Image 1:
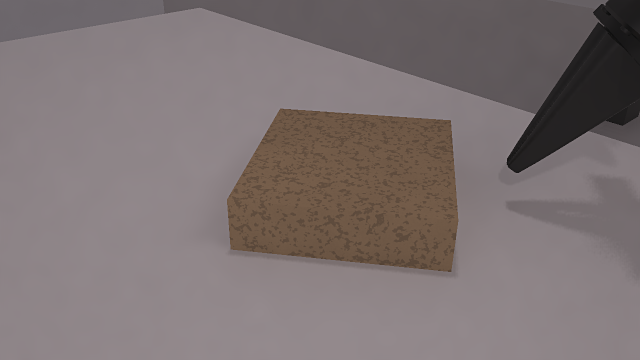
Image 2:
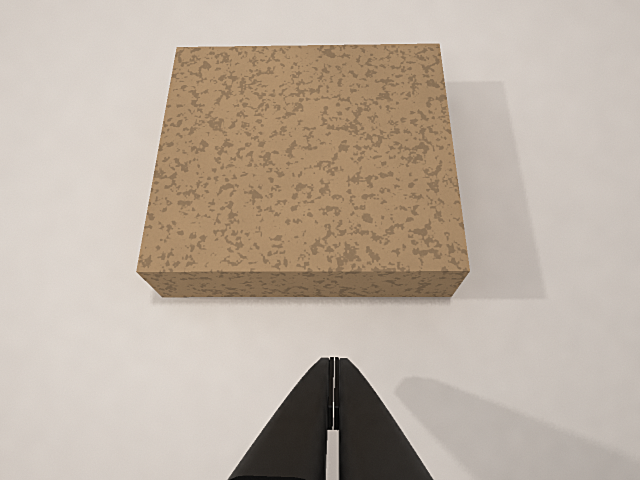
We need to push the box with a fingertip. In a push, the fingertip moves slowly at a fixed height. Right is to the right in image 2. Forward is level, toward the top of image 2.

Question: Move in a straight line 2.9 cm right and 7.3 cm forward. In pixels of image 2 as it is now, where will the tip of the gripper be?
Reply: [412, 157]

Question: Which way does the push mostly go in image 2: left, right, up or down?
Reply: up

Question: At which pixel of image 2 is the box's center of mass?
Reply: [306, 165]

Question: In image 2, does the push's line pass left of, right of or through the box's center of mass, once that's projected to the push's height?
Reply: Right of it

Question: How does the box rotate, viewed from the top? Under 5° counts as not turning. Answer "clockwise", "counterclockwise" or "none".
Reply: counterclockwise

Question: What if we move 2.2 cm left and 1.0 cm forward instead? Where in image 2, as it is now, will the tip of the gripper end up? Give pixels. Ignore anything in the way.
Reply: [262, 333]
